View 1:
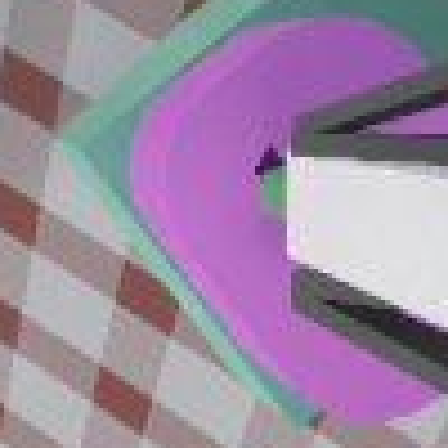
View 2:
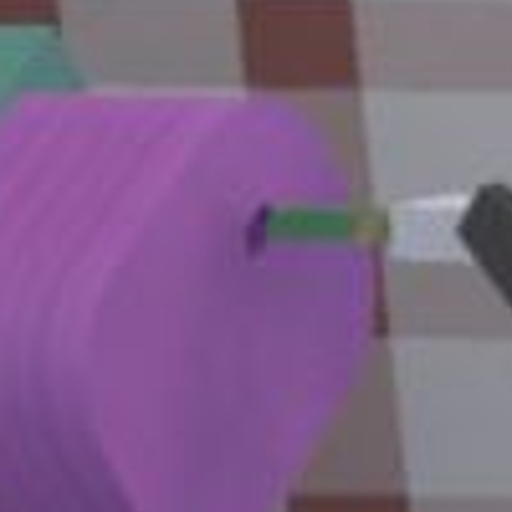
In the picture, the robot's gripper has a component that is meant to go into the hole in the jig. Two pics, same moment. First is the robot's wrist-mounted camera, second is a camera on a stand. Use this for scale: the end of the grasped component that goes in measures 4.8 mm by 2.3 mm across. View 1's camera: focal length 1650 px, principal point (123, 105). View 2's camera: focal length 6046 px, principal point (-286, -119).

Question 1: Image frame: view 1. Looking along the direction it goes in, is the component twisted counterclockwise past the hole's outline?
No.

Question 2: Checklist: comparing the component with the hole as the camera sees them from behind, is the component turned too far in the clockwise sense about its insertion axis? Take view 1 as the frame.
Yes

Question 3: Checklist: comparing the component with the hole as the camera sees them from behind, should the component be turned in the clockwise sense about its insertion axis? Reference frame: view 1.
No

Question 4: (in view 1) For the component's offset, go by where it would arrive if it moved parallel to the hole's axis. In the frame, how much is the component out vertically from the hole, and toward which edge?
1.1 mm, toward the bottom edge

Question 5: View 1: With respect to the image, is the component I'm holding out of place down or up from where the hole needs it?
down

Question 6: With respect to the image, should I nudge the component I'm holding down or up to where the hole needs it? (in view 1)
up

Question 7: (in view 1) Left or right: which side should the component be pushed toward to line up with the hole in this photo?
right

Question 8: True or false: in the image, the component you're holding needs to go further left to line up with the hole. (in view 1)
False
